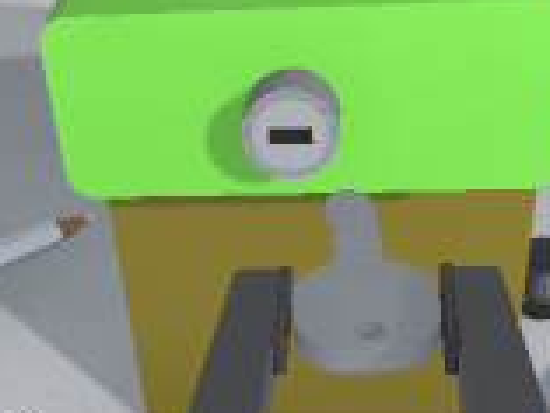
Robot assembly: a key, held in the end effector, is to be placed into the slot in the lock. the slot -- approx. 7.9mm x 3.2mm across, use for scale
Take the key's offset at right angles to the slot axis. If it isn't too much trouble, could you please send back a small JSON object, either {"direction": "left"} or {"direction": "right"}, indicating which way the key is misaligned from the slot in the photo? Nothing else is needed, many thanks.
{"direction": "right"}
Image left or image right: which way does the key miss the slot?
Image right
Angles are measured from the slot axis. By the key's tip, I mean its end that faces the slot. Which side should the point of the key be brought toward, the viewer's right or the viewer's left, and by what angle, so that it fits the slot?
The viewer's right, 6°
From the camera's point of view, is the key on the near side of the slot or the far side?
The near side.
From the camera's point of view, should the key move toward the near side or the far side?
Toward the far side.
